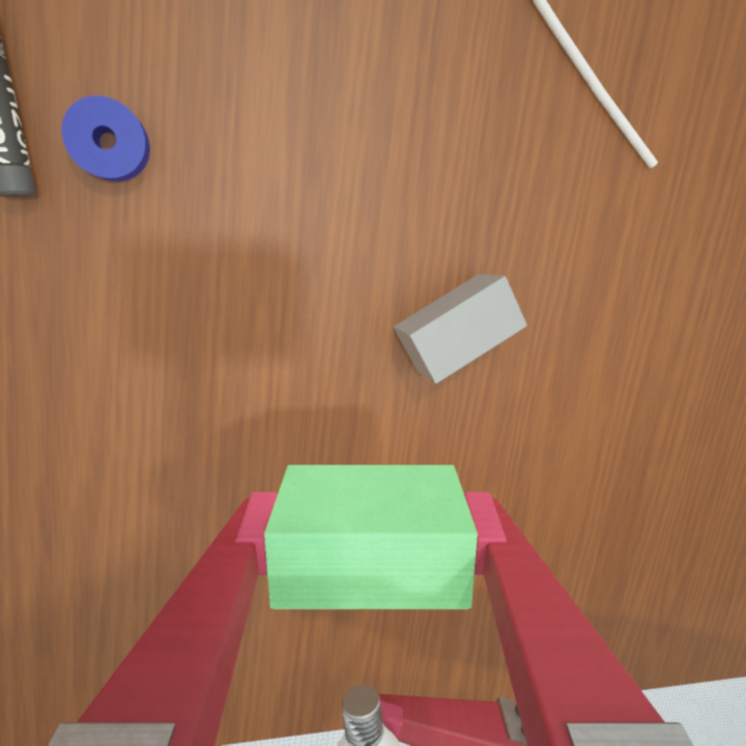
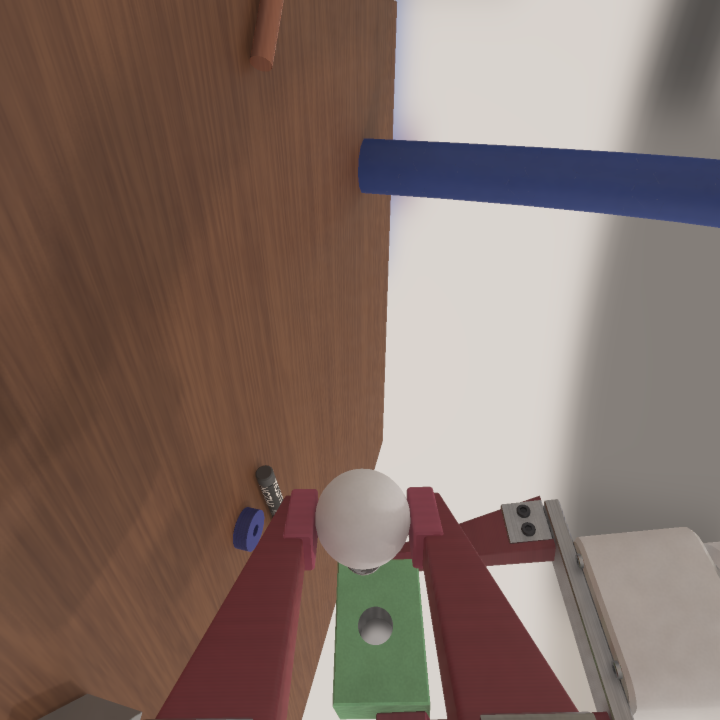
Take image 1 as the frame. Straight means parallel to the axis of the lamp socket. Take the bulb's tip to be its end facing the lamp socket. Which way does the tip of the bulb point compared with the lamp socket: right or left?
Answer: Left
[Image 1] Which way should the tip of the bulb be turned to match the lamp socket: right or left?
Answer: Right
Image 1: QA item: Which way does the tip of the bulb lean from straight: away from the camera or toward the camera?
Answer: The tip leans 5° away from the camera.
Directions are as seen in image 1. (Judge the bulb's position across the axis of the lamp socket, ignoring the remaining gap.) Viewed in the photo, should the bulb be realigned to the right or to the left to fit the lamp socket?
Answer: Right
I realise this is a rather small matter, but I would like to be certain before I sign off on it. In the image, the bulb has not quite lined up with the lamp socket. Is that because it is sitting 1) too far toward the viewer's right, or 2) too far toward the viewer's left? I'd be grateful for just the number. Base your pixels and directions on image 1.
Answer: 2
